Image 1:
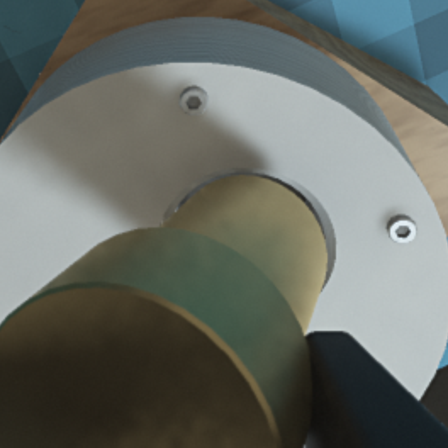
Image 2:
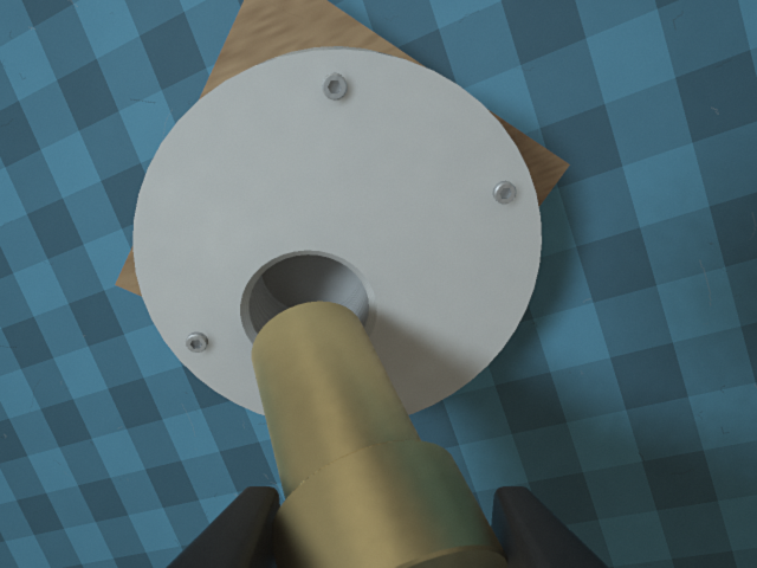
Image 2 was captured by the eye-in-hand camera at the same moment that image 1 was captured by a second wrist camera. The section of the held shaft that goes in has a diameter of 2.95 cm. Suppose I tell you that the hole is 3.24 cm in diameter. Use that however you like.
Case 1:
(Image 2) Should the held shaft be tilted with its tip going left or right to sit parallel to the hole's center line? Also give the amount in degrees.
right, 16 deg
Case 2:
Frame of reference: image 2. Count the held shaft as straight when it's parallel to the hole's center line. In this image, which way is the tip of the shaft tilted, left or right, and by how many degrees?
Left, 16 degrees
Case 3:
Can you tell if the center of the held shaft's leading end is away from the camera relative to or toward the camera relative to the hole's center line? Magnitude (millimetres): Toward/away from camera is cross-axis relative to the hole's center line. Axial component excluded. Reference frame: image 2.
away, 5.0 mm
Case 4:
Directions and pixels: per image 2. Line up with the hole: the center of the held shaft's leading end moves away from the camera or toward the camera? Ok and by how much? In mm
toward, 5.0 mm
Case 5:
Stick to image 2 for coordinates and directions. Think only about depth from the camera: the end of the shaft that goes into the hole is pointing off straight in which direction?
Toward the camera
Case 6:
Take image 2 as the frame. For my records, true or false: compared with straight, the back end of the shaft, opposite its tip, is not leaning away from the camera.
False
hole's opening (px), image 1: (245, 248)
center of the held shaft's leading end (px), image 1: (248, 251)
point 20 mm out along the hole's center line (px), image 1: (248, 309)
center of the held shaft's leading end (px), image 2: (309, 347)
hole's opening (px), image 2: (309, 313)
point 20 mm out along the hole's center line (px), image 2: (307, 354)
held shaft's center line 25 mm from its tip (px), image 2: (337, 421)
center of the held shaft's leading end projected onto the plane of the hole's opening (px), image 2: (310, 329)
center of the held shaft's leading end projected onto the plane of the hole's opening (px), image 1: (247, 226)
